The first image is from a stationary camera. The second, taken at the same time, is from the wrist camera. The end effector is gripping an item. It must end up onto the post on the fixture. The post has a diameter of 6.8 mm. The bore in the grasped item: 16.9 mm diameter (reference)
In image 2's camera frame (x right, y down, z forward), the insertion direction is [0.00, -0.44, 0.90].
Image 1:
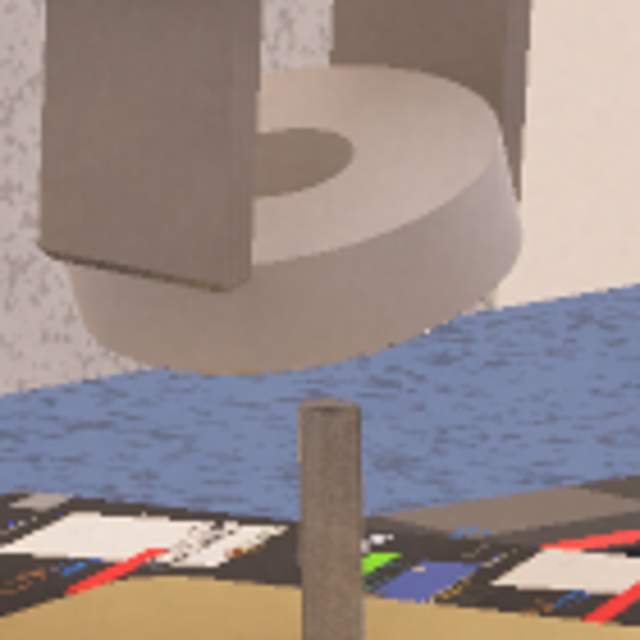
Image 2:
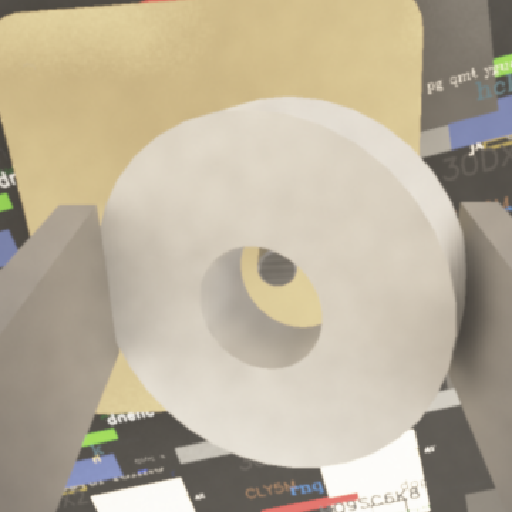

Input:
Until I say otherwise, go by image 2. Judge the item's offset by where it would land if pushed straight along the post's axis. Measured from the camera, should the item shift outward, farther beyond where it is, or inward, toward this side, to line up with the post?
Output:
Outward
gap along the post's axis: 14.4 mm
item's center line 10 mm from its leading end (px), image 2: [268, 300]
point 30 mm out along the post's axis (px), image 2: [276, 353]
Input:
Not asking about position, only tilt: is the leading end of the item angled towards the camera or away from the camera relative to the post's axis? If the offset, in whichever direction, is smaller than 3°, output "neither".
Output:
neither
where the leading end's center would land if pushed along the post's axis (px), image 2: [292, 242]
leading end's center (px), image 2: [294, 274]
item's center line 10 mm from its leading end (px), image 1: [282, 189]
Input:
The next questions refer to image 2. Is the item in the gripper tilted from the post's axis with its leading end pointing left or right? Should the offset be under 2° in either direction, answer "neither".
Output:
right
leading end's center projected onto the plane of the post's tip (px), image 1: [305, 395]
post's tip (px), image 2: [277, 269]
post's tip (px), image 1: [329, 403]
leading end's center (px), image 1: [303, 269]
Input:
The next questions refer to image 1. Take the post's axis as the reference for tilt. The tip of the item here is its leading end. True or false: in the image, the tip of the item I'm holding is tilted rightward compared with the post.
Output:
True
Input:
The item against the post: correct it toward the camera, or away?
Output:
toward the camera
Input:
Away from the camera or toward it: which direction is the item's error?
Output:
Away from the camera.
